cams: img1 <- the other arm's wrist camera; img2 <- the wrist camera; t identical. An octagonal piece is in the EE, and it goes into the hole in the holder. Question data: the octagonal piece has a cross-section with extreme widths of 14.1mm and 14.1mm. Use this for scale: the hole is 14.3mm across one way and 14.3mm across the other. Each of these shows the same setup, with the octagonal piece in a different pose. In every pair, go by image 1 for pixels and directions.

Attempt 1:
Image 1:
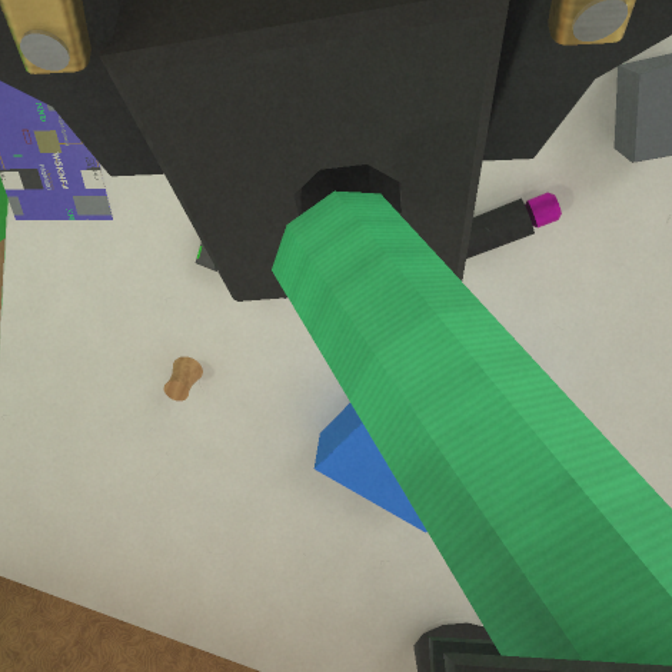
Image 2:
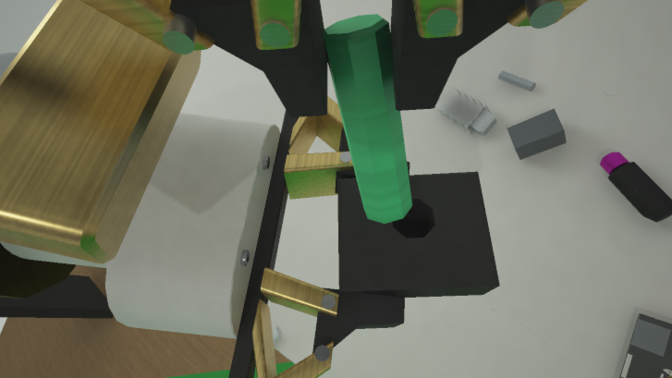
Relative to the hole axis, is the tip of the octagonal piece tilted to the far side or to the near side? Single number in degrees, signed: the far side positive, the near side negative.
11
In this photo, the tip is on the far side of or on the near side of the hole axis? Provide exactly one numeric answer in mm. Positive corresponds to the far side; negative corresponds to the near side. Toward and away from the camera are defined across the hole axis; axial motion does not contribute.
-9

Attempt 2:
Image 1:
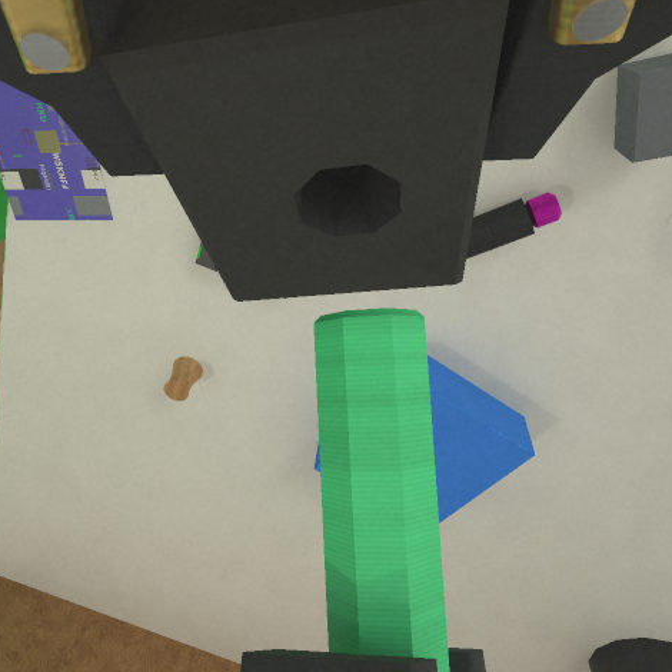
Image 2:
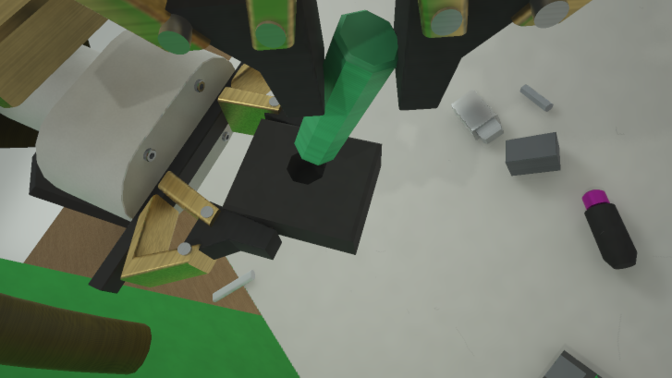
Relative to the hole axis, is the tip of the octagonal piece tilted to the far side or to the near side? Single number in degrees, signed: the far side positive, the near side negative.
-22
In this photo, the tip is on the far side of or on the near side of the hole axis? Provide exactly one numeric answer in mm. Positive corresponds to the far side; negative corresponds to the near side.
6

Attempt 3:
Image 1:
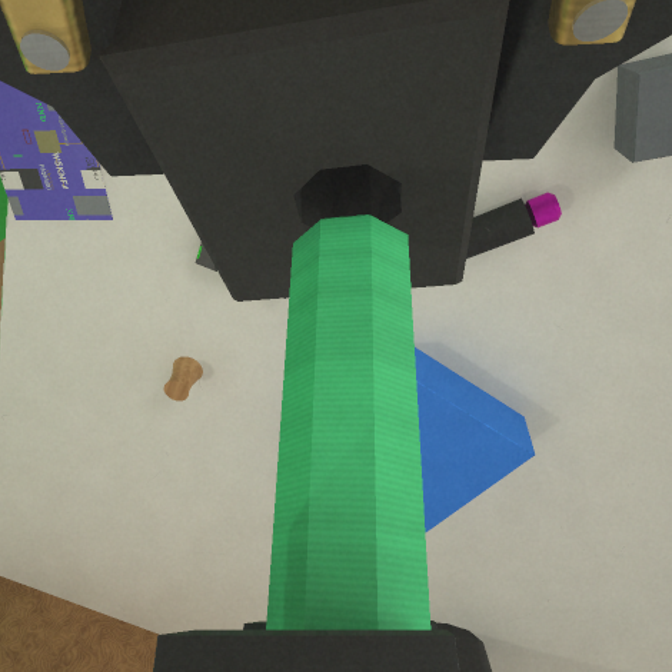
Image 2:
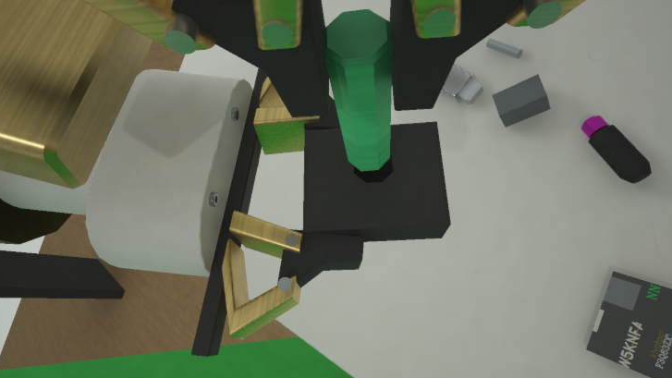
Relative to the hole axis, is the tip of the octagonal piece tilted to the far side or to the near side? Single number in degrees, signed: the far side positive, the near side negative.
1
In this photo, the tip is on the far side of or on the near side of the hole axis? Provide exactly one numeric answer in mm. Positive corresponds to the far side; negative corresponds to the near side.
-2
